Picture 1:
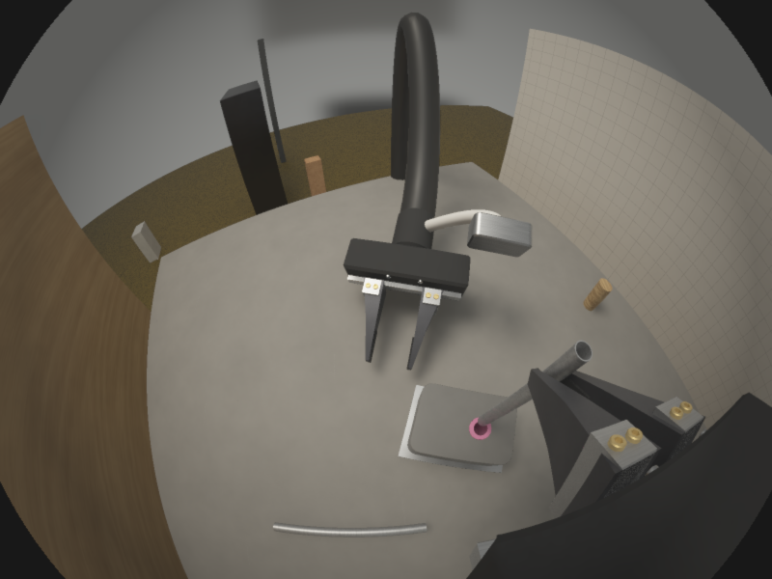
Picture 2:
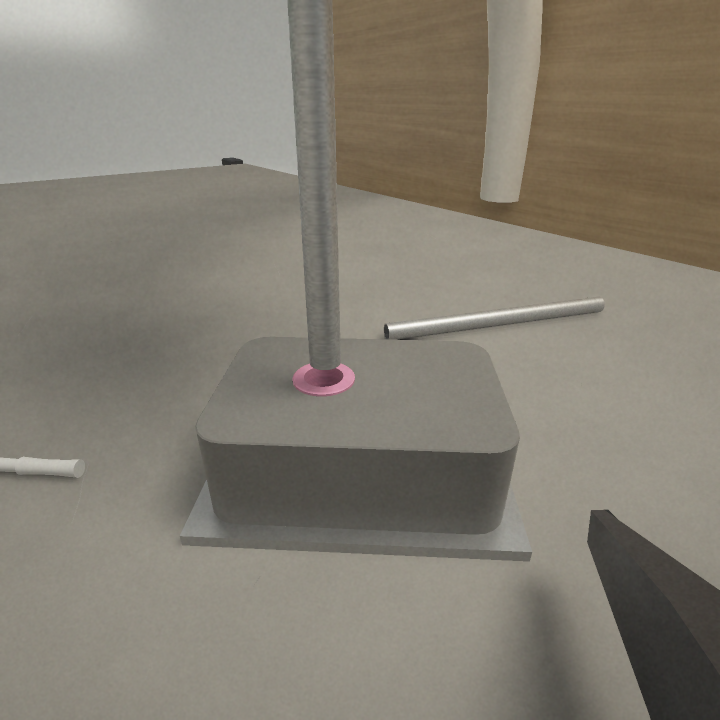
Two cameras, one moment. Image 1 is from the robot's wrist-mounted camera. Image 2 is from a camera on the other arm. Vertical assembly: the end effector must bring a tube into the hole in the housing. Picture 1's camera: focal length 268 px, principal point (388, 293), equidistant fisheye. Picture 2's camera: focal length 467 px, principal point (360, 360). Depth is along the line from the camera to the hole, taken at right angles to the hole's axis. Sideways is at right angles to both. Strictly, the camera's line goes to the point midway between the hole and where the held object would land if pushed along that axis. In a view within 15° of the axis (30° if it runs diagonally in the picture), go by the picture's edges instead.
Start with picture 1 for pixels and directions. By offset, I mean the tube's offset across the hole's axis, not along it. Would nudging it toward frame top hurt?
Yes
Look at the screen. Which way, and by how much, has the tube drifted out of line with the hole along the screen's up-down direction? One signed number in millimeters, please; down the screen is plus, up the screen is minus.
-5.4 mm
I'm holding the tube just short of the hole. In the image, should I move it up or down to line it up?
down
